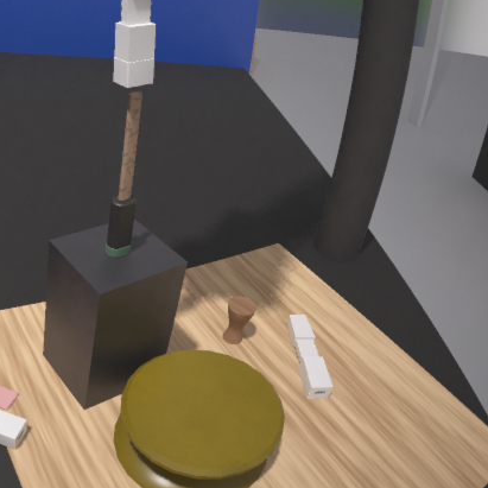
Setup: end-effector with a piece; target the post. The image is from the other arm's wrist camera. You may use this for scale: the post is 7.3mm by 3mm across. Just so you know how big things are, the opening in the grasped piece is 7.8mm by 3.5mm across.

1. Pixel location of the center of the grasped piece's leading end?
[133, 82]

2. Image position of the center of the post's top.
[135, 92]

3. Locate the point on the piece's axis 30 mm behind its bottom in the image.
[135, 19]

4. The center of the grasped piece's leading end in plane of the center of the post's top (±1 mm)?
No

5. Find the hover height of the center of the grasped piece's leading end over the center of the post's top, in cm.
0.50 cm

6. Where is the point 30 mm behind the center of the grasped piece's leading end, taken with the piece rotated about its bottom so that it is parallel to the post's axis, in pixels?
[138, 19]

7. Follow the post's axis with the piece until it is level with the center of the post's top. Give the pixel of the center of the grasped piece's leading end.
[132, 92]

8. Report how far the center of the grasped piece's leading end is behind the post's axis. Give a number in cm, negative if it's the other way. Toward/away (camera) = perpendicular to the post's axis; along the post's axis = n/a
-0.13

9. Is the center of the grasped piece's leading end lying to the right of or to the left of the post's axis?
Left

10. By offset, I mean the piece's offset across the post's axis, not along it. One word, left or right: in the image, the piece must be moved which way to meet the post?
right
